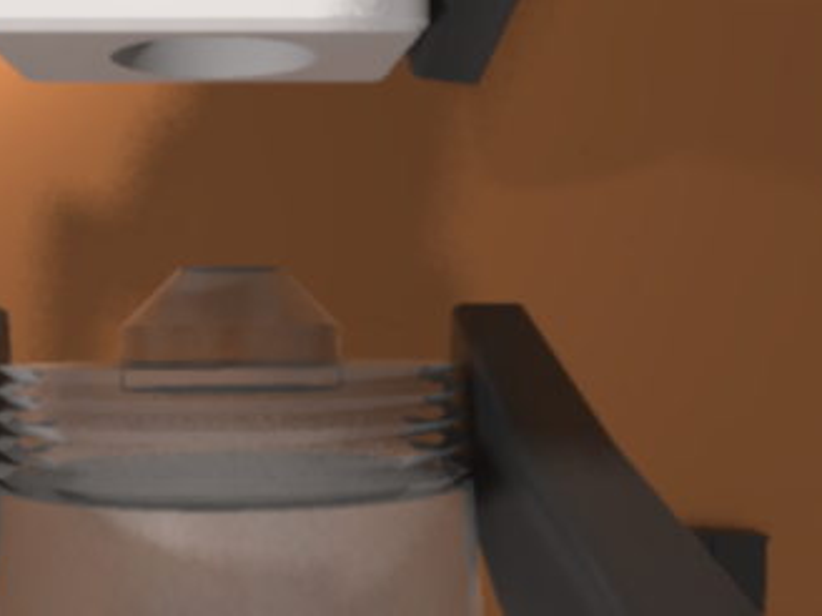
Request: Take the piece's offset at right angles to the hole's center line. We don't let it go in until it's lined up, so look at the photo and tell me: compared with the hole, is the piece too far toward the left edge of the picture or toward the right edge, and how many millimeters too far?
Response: Toward the right edge, 2.1 mm
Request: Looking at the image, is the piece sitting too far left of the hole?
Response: No
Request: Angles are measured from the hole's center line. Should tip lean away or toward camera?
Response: toward
